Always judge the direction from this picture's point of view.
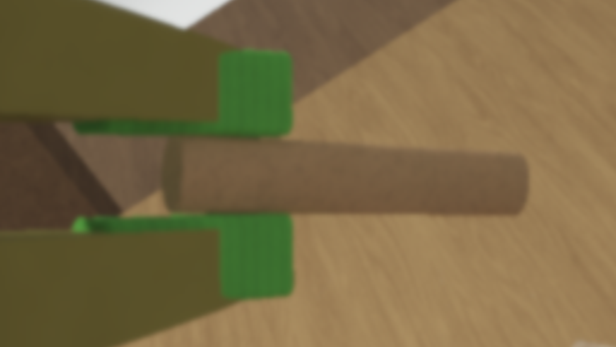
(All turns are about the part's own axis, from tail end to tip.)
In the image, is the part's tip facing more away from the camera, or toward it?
Away
